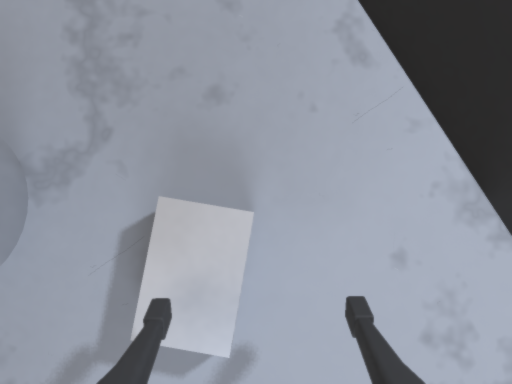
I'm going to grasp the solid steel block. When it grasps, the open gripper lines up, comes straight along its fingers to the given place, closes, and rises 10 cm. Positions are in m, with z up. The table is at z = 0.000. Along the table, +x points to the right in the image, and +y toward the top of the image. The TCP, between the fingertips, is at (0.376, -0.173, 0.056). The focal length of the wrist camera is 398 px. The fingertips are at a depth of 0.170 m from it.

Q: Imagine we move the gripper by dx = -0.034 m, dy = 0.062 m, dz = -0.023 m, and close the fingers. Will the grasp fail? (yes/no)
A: yes

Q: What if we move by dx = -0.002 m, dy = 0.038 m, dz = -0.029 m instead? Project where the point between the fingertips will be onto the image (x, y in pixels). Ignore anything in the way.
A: (254, 221)

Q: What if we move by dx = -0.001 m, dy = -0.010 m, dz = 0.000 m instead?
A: (255, 330)

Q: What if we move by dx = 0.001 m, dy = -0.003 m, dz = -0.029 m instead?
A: (259, 303)

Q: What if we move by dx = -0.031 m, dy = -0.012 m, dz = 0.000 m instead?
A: (184, 336)
